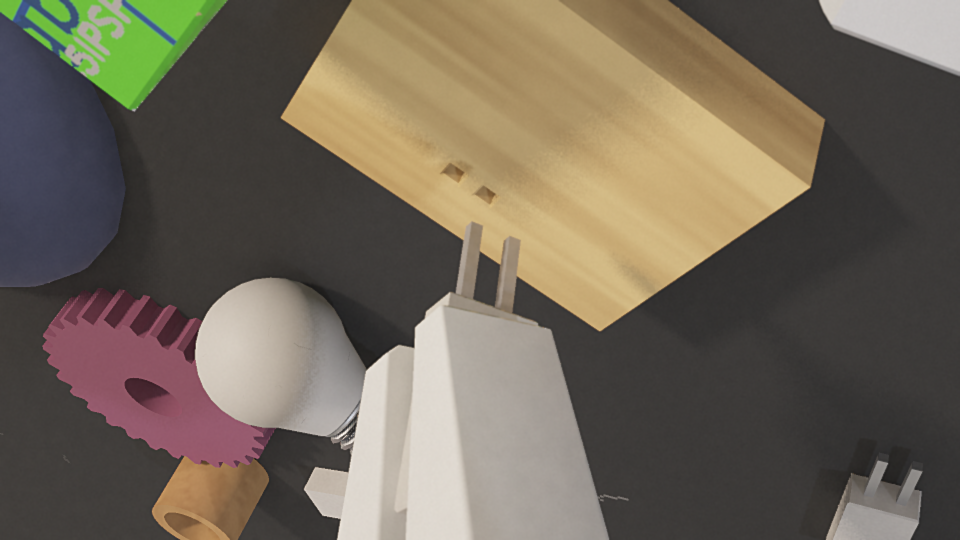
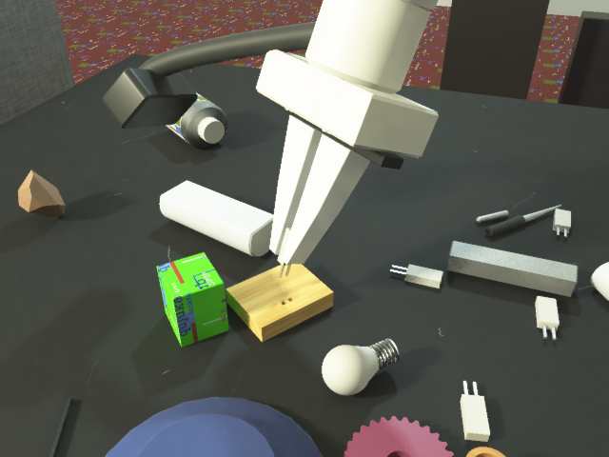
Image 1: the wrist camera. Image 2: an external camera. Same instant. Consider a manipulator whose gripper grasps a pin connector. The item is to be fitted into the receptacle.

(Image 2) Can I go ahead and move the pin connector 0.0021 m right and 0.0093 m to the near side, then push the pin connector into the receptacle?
No. Tilt the pin connector's back end 15° left and 6° to the near side, pivoting on its tip. Then make that move, and guide it straight in.
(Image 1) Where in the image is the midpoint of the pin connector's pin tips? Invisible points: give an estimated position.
[493, 233]
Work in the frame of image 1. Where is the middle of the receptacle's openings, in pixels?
[470, 185]
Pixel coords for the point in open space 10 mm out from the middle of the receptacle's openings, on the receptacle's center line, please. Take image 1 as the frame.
[443, 239]
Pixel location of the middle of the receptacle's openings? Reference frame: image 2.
[287, 301]
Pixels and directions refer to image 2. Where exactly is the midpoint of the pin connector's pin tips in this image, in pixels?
[283, 276]
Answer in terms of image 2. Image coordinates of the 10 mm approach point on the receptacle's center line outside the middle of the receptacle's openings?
[286, 288]
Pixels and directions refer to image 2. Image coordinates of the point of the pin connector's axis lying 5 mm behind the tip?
[285, 270]
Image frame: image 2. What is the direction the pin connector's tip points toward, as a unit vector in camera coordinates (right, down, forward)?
[-0.26, 0.85, 0.45]
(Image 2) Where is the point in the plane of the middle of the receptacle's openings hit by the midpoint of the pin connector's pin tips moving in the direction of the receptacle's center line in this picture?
[283, 291]
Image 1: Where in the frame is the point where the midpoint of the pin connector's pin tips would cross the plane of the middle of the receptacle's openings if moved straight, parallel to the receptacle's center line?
[524, 165]
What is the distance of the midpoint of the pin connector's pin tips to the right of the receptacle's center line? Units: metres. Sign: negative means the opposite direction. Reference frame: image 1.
+0.0052
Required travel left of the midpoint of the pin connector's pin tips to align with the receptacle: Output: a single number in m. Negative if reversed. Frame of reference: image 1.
+0.0052
